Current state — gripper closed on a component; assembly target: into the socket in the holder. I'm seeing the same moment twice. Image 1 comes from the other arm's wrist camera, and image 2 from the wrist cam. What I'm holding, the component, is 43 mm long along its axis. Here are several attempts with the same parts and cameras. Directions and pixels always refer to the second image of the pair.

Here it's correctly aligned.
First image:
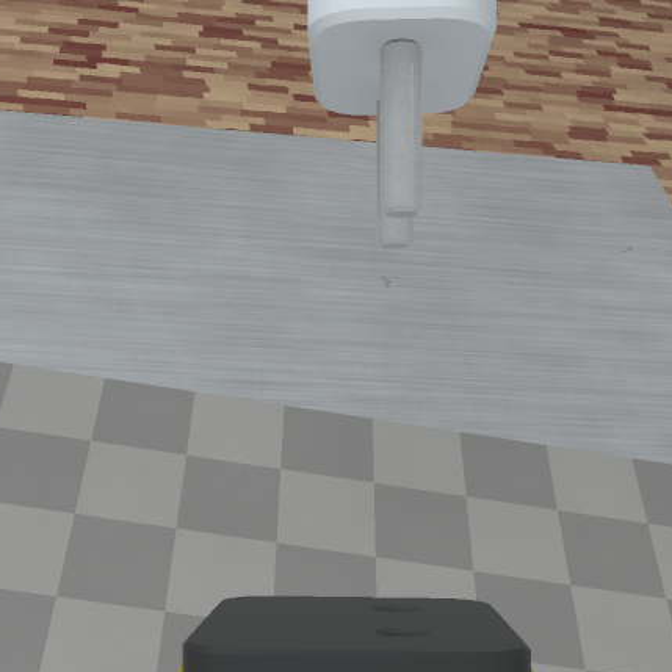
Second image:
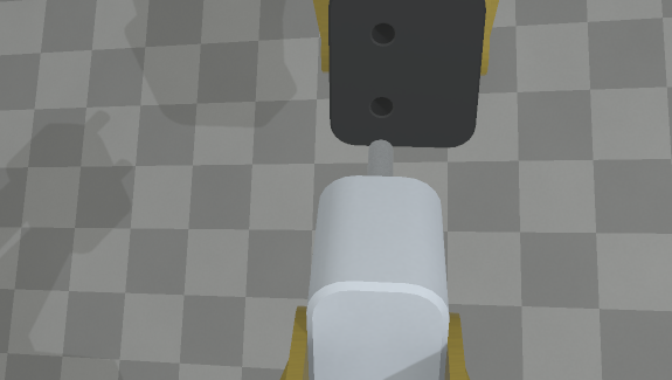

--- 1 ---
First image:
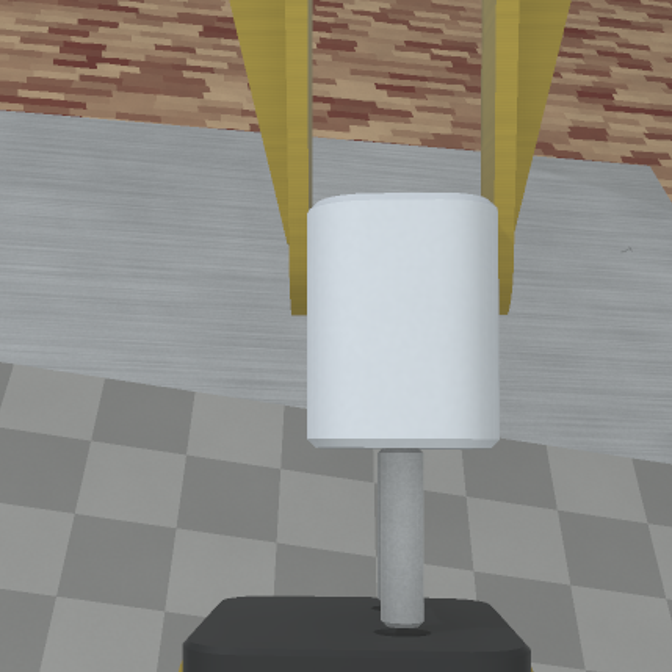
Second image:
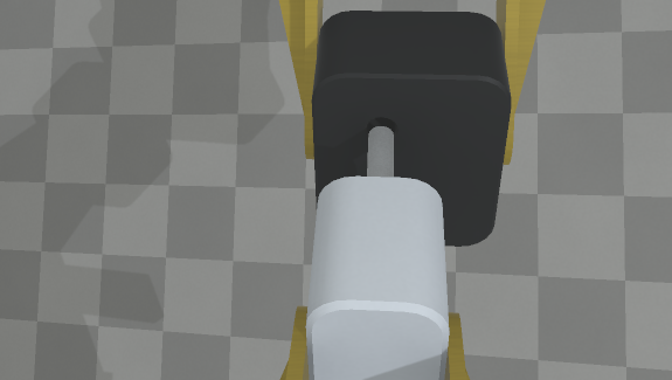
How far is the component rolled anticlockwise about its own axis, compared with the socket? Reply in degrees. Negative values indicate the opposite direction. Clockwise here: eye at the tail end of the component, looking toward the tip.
0.0

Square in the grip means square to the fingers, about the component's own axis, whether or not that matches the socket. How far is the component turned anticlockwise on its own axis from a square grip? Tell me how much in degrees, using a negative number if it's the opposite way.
0.0
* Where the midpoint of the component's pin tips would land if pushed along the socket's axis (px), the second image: (380, 170)
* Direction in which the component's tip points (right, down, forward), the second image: [0.09, -0.64, 0.77]

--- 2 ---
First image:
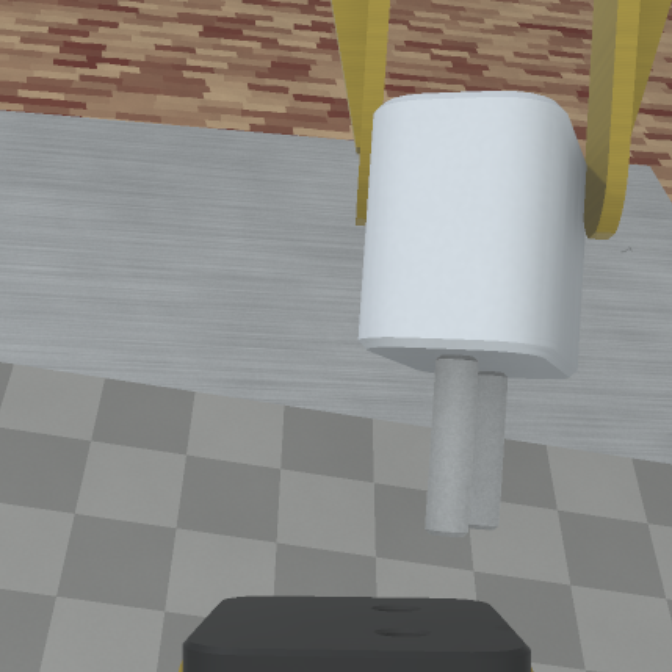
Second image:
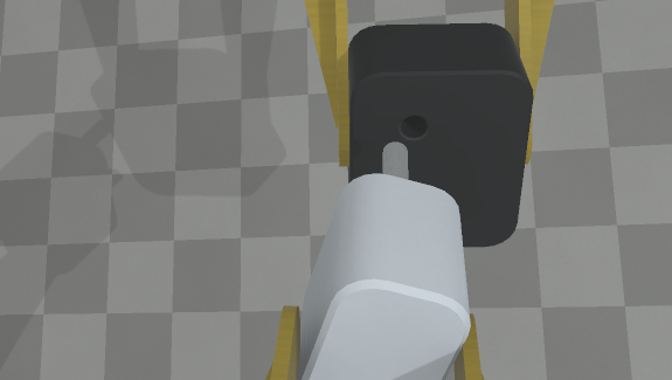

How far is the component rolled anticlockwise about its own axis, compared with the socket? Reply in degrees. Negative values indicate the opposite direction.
-16.0

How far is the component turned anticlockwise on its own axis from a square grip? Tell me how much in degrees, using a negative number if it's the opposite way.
-16.0
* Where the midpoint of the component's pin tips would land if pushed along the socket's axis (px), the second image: (376, 159)
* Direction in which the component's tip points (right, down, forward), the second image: [0.09, -0.53, 0.84]

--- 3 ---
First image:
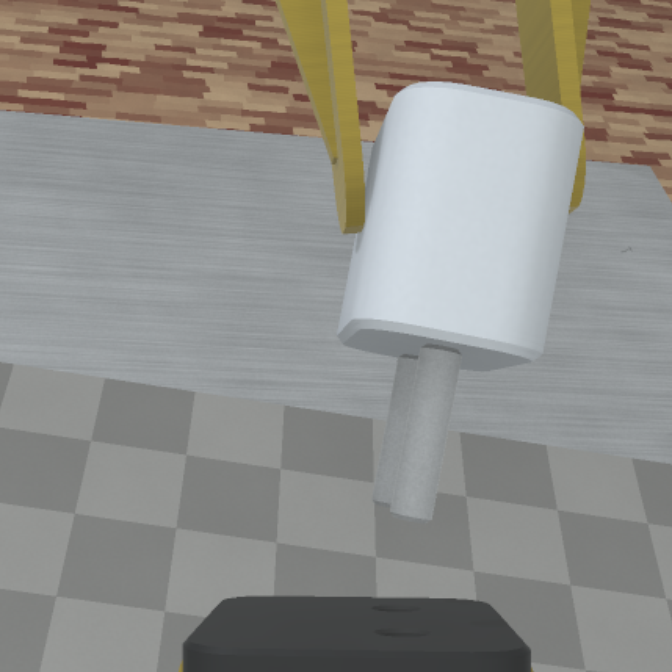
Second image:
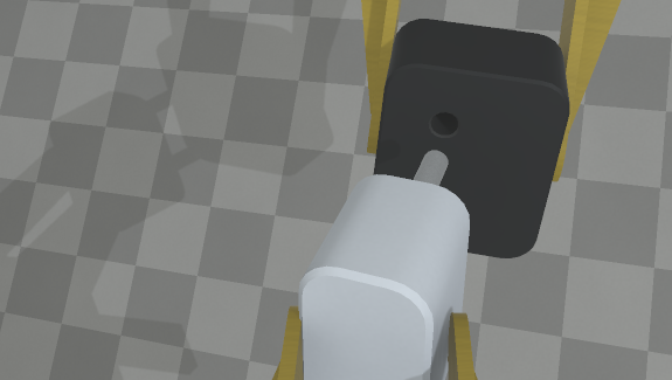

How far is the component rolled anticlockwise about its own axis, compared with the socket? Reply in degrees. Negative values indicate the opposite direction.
5.0

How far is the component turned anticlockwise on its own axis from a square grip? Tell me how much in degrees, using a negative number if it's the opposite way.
-0.4
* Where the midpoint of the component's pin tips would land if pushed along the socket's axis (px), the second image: (437, 165)
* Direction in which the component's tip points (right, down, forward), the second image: [0.36, -0.47, 0.80]

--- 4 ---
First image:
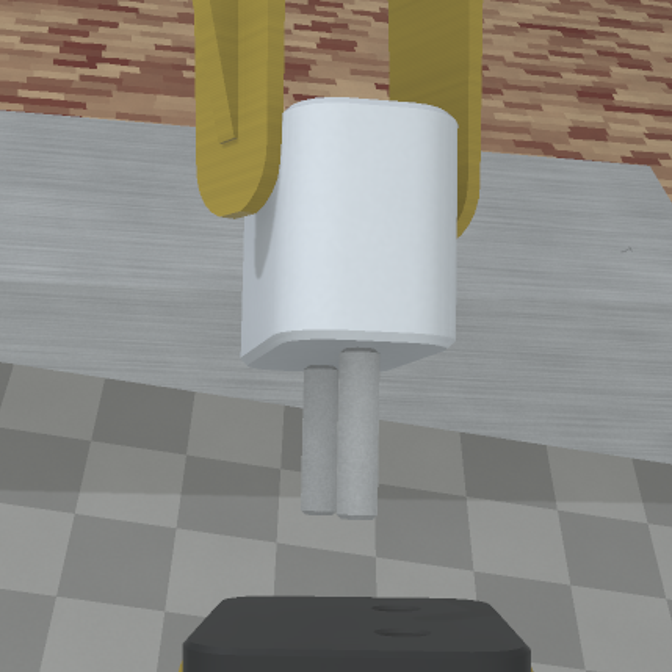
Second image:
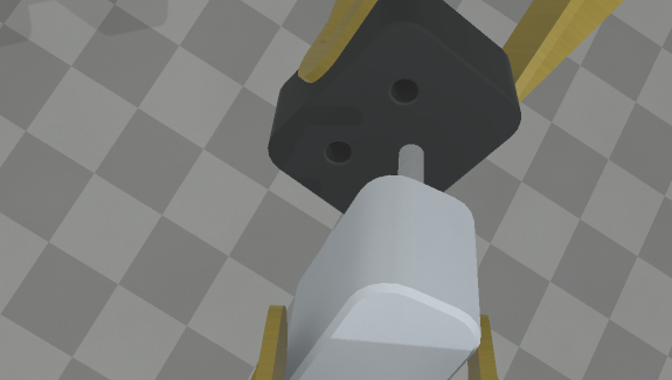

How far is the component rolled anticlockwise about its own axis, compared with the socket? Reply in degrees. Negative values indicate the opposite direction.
14.0

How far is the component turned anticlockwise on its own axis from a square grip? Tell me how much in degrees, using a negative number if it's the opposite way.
-26.8
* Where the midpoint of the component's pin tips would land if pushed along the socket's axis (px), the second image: (386, 153)
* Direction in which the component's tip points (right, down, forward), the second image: [0.13, -0.54, 0.83]
